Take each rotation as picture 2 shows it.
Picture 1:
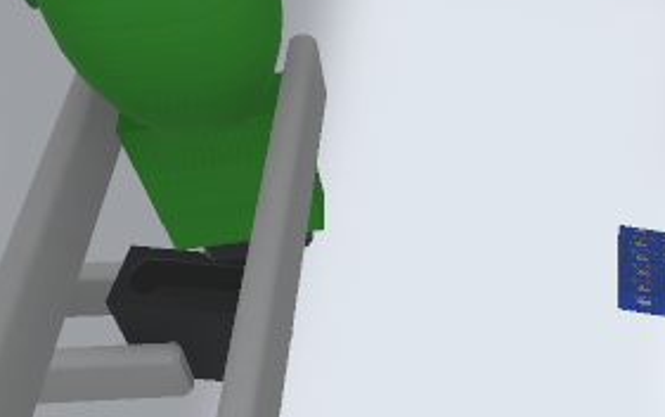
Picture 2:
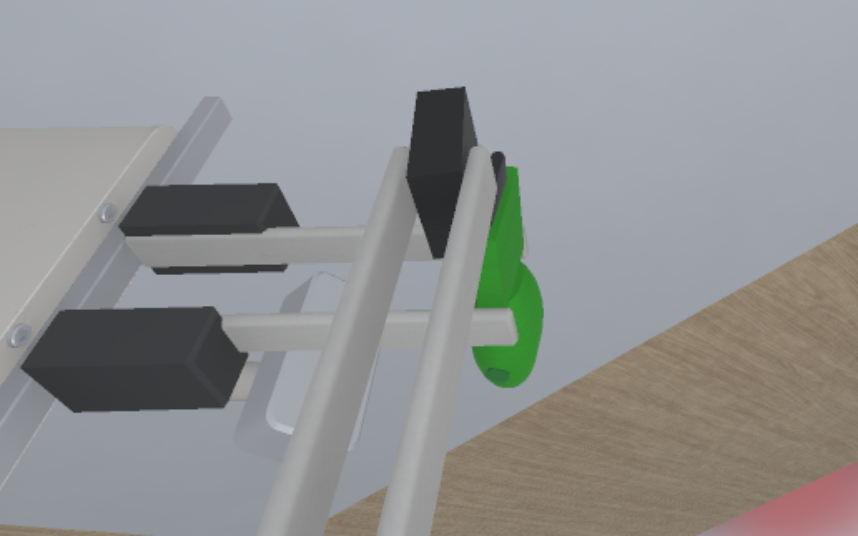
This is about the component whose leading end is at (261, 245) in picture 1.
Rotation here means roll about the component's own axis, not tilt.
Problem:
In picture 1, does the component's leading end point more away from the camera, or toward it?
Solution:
away
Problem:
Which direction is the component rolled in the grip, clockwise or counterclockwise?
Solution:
clockwise
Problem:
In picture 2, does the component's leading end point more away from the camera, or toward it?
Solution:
toward
